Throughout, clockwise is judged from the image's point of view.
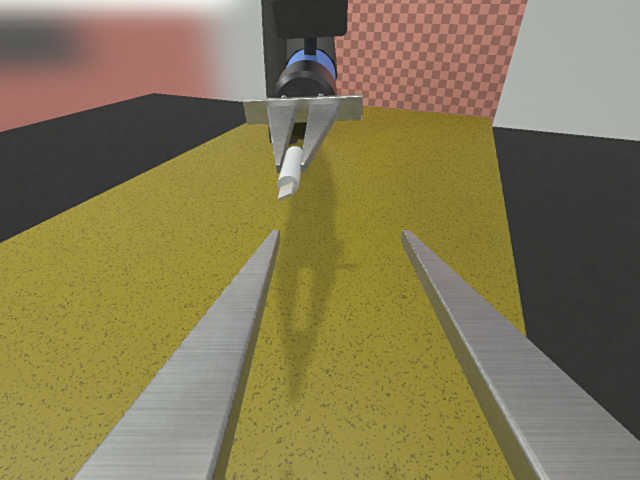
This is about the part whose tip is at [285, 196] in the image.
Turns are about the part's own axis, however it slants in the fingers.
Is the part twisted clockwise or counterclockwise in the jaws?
counterclockwise
